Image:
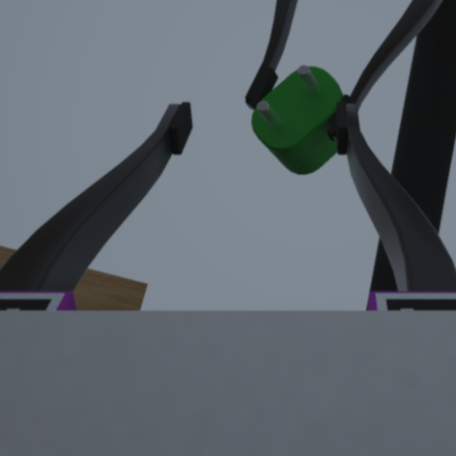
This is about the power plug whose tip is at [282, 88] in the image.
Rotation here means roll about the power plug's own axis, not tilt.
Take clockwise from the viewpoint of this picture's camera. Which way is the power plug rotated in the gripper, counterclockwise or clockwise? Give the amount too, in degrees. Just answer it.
25 deg clockwise
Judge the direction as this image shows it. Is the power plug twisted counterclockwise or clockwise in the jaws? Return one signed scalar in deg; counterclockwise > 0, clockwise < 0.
-25
